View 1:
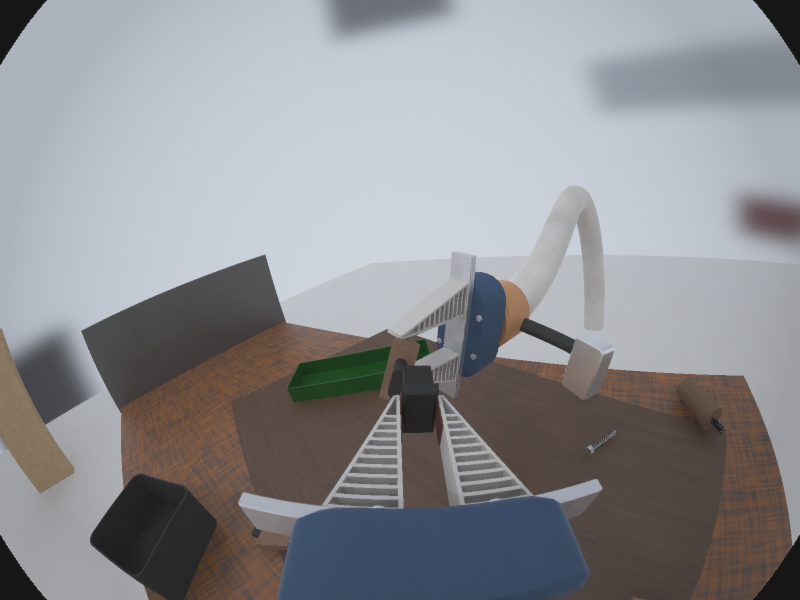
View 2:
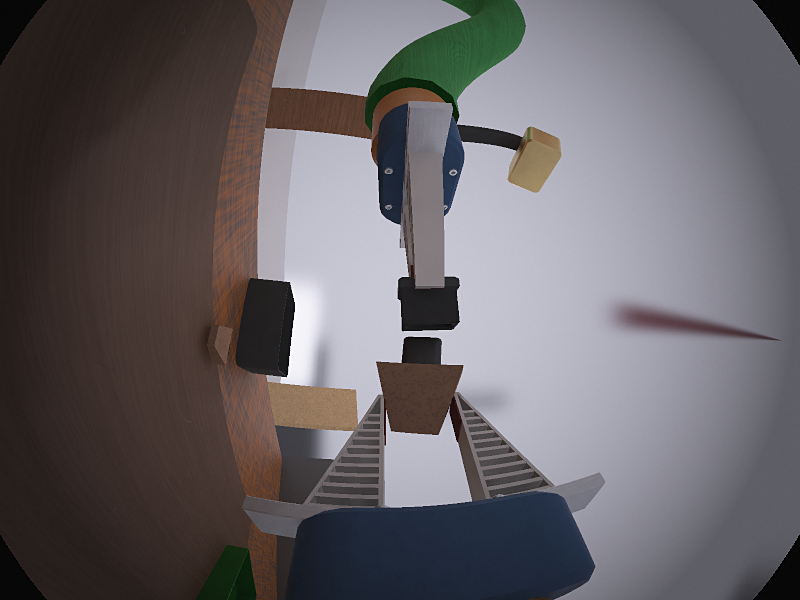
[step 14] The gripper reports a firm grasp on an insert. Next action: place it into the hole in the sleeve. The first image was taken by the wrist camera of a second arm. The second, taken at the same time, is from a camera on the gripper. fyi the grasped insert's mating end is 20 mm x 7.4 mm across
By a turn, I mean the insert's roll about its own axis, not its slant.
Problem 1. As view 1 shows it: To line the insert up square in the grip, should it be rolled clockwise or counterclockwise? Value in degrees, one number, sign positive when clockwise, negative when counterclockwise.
-11.3
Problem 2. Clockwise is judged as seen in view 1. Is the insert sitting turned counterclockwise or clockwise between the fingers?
Clockwise
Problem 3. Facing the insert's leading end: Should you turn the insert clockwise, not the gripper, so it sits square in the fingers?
No
